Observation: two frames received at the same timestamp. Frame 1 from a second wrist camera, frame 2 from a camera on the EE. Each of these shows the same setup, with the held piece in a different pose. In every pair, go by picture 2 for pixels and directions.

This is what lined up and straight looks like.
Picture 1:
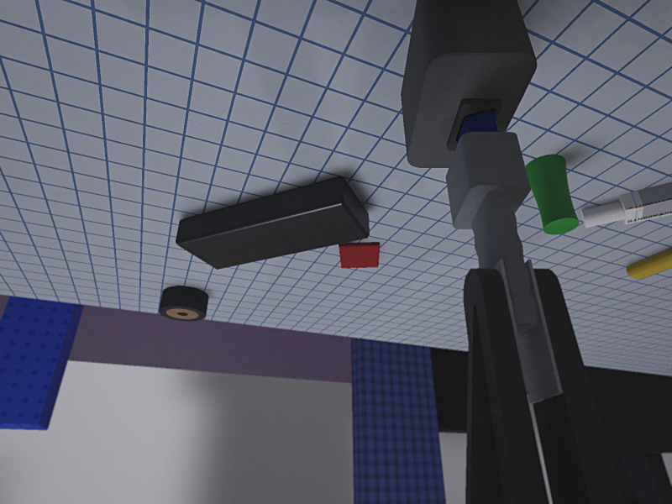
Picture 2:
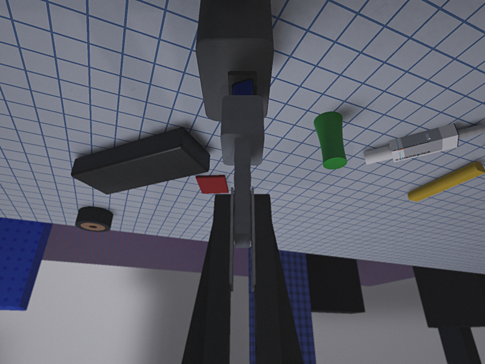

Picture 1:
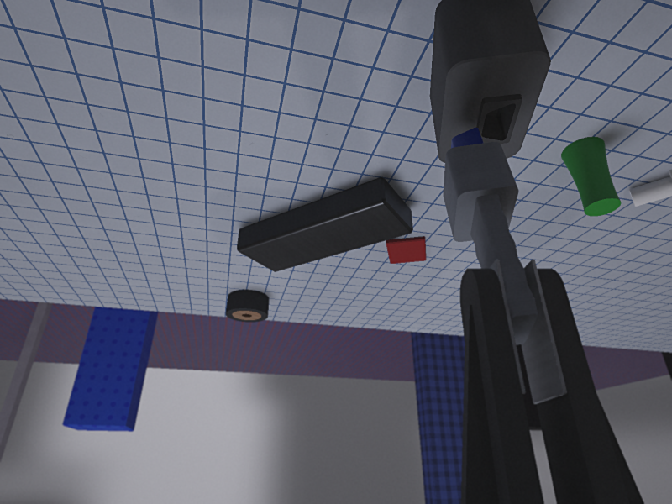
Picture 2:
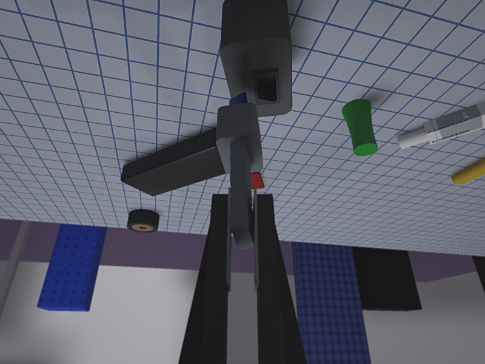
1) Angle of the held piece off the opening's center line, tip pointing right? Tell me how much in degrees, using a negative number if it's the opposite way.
-2
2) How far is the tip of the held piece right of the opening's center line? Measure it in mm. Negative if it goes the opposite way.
-11
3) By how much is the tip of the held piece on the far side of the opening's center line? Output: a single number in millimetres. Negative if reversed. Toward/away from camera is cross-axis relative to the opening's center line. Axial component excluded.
0
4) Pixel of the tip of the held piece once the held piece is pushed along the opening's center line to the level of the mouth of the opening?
[239, 91]
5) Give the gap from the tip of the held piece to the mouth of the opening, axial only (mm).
8 mm

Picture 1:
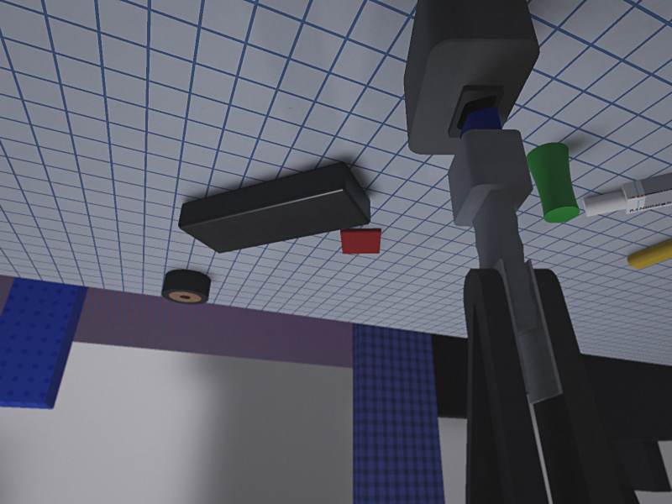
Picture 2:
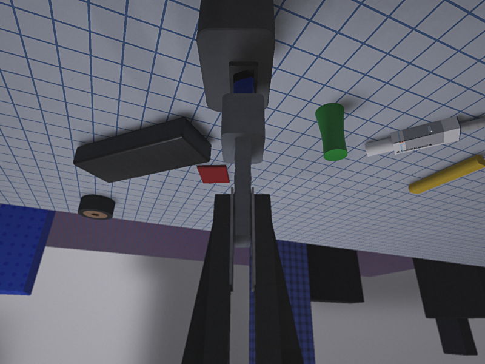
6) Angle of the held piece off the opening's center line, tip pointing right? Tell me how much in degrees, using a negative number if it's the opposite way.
0
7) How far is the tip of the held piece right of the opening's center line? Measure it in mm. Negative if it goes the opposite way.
0
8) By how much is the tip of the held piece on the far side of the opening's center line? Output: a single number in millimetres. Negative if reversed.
0
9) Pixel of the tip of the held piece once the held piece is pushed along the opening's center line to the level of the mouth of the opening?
[243, 83]
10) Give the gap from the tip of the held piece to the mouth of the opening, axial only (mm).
3 mm
